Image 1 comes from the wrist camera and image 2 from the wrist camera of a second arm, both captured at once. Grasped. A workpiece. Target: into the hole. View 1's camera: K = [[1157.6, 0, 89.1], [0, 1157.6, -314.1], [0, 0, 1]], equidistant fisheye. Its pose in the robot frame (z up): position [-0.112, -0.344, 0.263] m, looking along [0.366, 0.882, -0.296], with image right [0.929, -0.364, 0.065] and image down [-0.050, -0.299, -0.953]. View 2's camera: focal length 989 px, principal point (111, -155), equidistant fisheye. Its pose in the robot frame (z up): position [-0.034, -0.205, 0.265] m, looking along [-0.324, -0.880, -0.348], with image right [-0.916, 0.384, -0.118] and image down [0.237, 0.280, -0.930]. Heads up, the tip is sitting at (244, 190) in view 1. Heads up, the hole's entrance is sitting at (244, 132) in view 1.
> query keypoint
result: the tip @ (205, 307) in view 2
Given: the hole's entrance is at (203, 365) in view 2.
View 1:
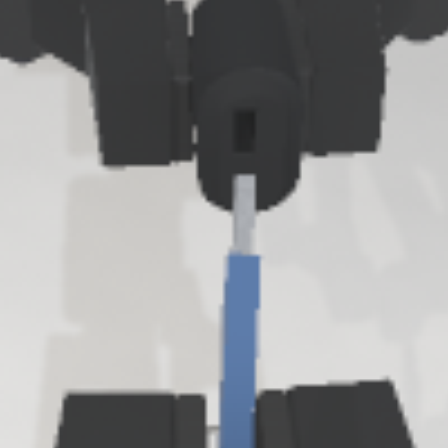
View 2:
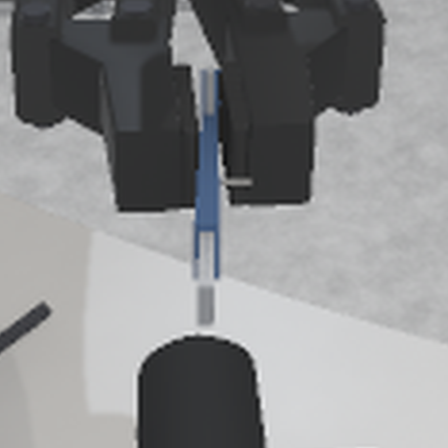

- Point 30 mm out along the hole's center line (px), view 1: (274, 351)
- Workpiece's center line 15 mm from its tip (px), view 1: (240, 317)
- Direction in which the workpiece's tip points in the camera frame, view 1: [0.11, -0.45, 0.89]
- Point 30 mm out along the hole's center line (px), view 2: (185, 176)
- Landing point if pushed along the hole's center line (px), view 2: (211, 368)
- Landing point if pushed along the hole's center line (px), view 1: (236, 136)
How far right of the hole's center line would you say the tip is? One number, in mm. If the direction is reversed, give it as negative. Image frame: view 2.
0.7
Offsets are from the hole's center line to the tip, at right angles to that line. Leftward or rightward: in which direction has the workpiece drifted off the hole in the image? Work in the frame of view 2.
Rightward
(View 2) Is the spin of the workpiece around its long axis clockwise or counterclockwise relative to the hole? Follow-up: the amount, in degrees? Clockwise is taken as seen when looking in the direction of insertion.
2 degrees clockwise
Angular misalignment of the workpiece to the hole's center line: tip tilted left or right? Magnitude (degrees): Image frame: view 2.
5 degrees left
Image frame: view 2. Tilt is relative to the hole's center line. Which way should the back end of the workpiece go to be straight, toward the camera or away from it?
Toward the camera, by 10°.
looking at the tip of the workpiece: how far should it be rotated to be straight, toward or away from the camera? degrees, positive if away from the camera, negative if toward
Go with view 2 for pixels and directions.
+10°
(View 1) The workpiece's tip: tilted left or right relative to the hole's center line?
Right
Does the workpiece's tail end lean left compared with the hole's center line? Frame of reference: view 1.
Yes
